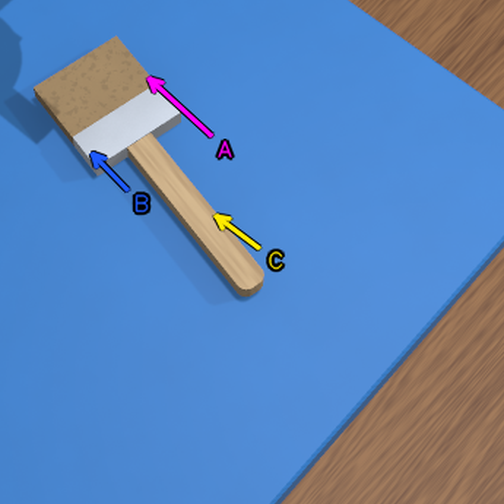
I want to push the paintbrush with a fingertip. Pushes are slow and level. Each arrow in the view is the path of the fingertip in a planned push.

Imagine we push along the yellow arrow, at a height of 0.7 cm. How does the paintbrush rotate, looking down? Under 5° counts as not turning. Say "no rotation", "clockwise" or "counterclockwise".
no rotation
